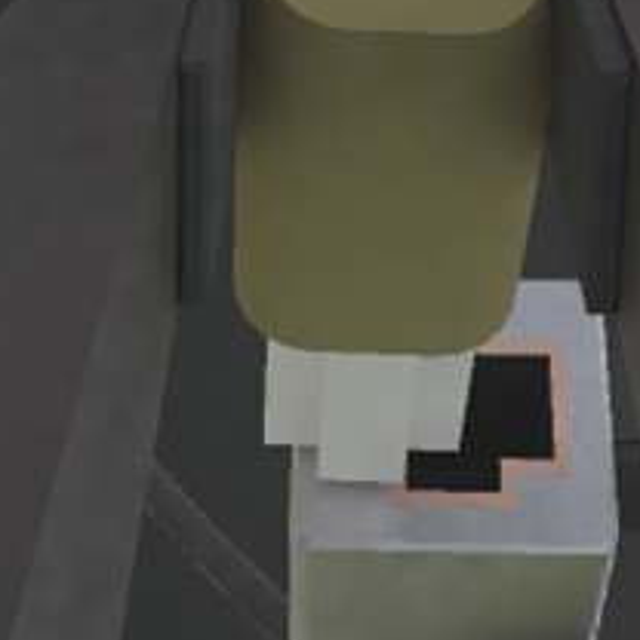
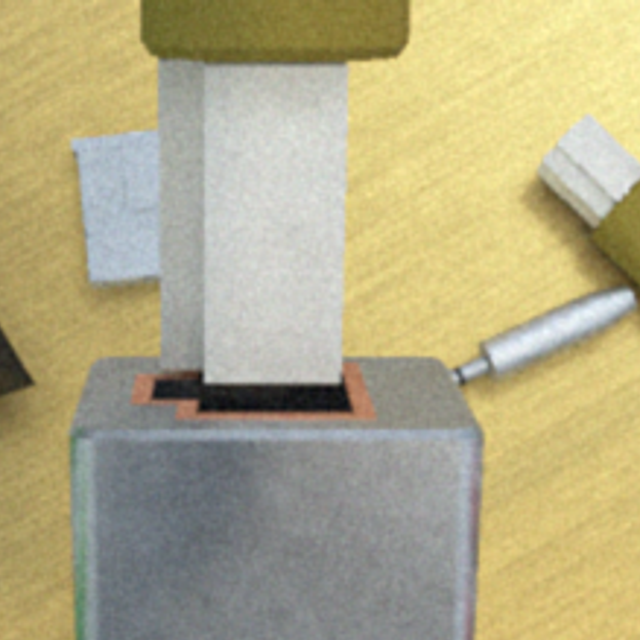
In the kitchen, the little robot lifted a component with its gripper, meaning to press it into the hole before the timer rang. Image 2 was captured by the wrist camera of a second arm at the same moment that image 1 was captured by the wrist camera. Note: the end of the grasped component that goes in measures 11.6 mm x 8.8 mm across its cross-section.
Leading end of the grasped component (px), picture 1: (361, 400)
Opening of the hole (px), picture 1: (452, 404)
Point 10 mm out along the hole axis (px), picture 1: (461, 316)
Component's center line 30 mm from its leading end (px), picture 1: (391, 98)
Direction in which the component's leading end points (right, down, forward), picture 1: [-0.06, 0.70, 0.71]
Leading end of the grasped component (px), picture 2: (270, 362)
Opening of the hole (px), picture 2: (272, 389)
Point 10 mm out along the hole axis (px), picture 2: (274, 175)
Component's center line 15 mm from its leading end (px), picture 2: (273, 51)
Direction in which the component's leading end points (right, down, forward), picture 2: [0.00, 0.92, 0.40]
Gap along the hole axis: 0.3 mm
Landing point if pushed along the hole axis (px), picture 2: (270, 368)
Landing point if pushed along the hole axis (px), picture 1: (361, 402)
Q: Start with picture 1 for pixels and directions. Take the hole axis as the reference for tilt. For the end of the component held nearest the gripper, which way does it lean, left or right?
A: right
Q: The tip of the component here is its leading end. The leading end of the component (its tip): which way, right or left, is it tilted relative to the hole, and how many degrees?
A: Left, 1.7°
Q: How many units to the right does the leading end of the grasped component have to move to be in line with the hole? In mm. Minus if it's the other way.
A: +5.6
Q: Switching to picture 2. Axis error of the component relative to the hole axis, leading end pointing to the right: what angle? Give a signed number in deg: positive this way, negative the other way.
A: -0.1
